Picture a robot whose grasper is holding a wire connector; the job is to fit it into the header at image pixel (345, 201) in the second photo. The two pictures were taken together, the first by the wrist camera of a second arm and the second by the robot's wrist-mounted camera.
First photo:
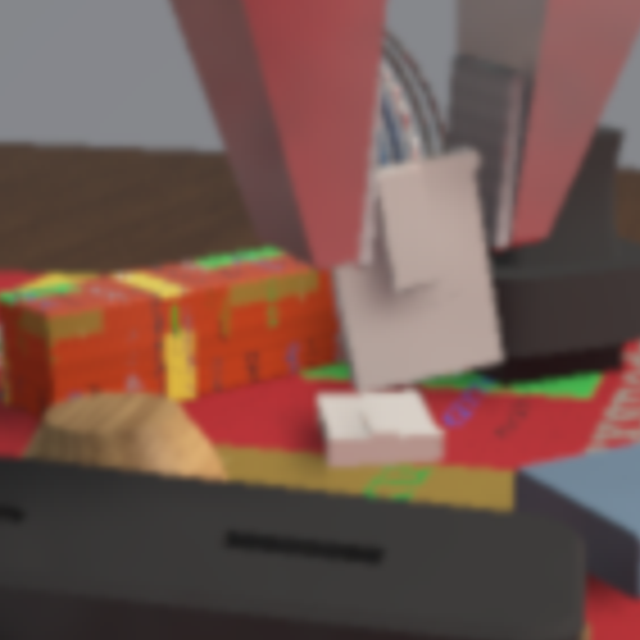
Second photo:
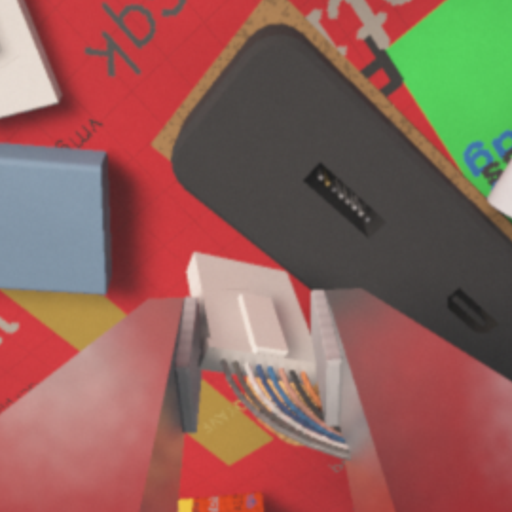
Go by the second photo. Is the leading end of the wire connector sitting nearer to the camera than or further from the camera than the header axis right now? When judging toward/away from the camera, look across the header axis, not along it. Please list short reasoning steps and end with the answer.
The second photo: leading end at [237, 270], header at [345, 201]
The first photo: leading end at [427, 374], header at [302, 547]
Let g be the gap along the axis, d the offset away from the second photo's camera, and s the offset to the right in the second photo
s ≈ -22.6 mm
In the second photo it looks 6.3 mm out along the axis: 0.39 g + 0.9 d + 0.2 s = 6.3
In the first photo it looks 22.7 mm out along the axis: 0.92 g + 0.31 d - 0.25 s = 22.7
Solving: g = 17.0 mm, d = 4.7 mm
=> Further

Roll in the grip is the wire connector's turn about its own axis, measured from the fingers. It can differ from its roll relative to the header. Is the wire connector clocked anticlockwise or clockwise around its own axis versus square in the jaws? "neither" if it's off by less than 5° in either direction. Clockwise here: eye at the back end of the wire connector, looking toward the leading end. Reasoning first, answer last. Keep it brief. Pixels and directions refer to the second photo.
Across its leading end, its midline runs from [190, 261] to [281, 280]
Square in the fingers, that would run from [188, 277] to [285, 264]
So it's rolled about 23° clockwise
=> Clockwise

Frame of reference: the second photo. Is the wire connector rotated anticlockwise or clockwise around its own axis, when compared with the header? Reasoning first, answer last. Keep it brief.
Across its leading end, its midline runs from [190, 261] to [281, 280]
Matched to the header, that would run from [198, 247] to [272, 292]
So it's rolled about 21° anticlockwise
=> Anticlockwise

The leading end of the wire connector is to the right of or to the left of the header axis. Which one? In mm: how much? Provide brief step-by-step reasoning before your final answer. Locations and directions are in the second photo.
Leading end at [237, 270], header at [345, 201]
Gap along the axis ≈ 17.0 mm
Pushed straight in, it lands at [240, 233]
Its miss has a component of 107.5 px to the left
Scale that way ≈ 4.75 px/mm
Offset = 107.5 / 4.75 = 22.6 mm
=> Left, 22.6 mm

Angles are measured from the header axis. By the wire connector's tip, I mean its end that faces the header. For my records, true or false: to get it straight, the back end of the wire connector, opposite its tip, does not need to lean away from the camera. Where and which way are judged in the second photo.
True

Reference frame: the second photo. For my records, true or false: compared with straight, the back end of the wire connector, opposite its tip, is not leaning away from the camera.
False

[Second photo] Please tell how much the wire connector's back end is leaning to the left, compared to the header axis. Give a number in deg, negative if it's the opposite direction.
-10
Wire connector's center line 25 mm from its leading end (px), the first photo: [394, 180]
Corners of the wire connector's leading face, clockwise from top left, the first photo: [352, 386], [492, 354], [502, 362], [359, 395]
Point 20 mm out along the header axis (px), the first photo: [311, 387]
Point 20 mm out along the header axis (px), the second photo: [357, 243]
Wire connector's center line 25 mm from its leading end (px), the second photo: [261, 359]
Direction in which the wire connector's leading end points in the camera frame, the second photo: [-0.17, -0.65, 0.74]
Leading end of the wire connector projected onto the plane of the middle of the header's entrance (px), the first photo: [417, 498]

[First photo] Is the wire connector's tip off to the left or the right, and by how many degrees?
The right, 14°

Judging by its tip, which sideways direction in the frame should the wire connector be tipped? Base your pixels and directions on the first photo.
Left
